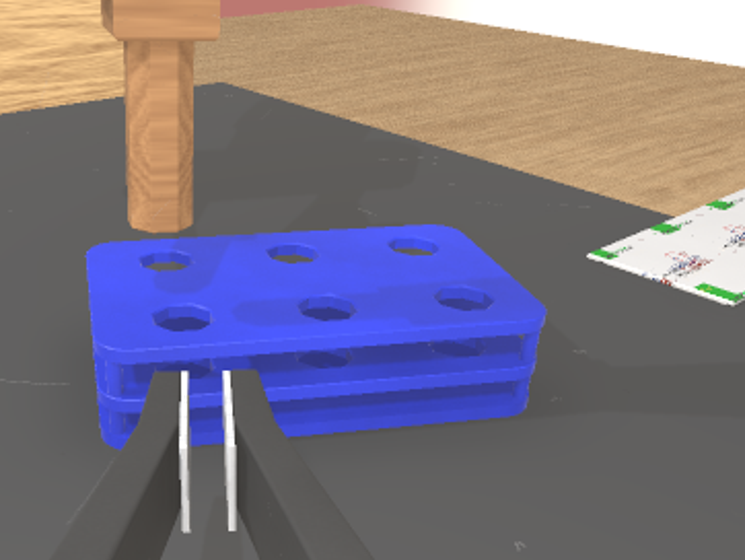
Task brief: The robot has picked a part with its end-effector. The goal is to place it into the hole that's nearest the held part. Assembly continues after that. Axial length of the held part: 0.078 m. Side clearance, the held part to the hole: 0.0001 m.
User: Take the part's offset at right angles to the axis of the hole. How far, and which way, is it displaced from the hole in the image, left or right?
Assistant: 6.6 mm left

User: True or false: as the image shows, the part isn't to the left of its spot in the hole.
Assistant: False

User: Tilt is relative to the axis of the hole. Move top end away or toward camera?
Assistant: toward

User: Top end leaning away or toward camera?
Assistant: away

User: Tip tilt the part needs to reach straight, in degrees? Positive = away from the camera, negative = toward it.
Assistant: +2°
